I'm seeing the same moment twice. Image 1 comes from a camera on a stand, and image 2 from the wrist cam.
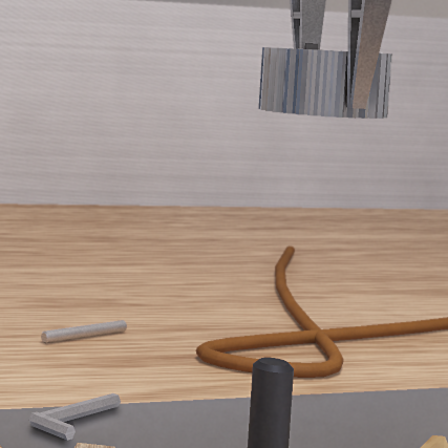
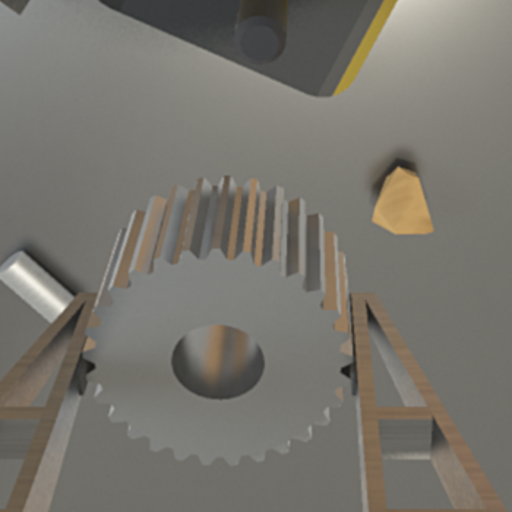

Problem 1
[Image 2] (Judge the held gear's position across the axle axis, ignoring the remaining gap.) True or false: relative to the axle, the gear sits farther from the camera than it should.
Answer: True
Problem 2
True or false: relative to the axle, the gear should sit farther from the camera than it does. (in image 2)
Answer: False
